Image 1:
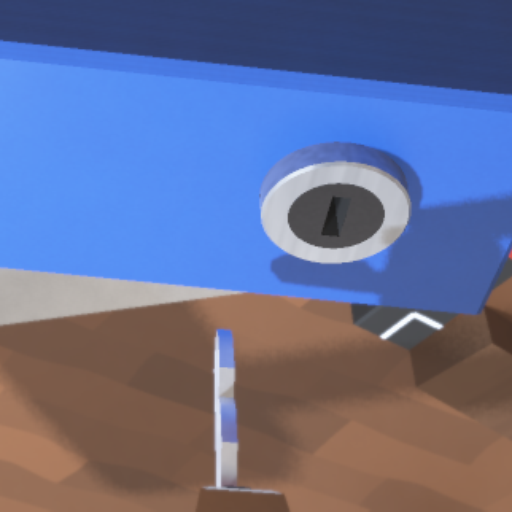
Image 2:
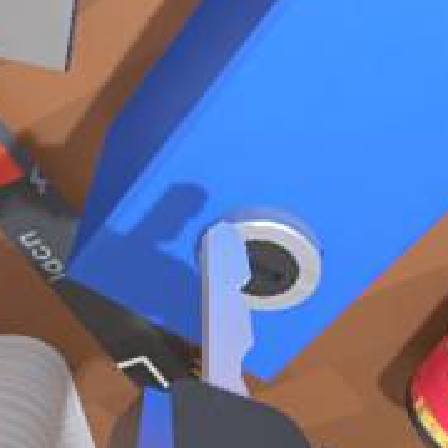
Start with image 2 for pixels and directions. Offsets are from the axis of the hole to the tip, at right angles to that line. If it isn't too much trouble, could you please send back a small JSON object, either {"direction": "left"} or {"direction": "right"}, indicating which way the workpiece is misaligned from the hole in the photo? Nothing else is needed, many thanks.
{"direction": "left"}
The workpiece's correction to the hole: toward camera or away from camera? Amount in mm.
Away from camera, 18.6 mm.
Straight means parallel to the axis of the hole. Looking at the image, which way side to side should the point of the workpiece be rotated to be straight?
Right
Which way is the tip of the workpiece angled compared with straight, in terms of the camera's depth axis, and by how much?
Toward the camera, 3.0°
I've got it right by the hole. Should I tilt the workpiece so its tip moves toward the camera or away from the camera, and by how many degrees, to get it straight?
Tip away from the camera, 3.0°
